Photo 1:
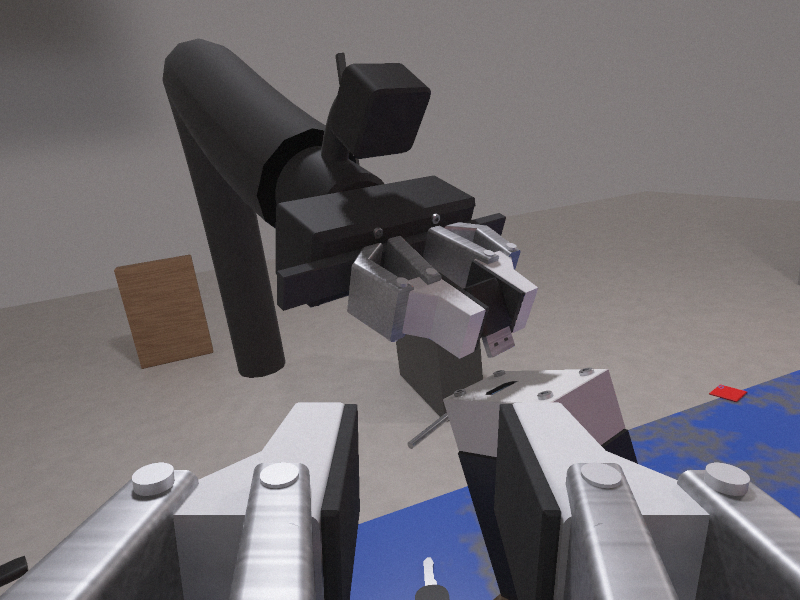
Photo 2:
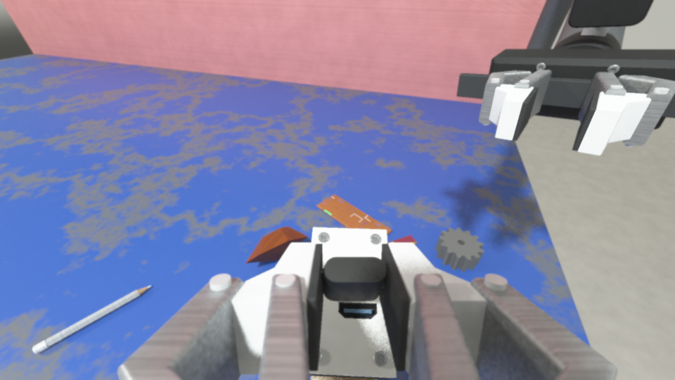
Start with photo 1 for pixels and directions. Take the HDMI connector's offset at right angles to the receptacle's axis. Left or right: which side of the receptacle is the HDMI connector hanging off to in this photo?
right
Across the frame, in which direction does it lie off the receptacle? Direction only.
right
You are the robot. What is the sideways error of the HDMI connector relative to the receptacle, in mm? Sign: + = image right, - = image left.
+4.1 mm
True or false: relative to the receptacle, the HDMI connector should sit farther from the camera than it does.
False
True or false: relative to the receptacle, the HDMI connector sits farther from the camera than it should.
True
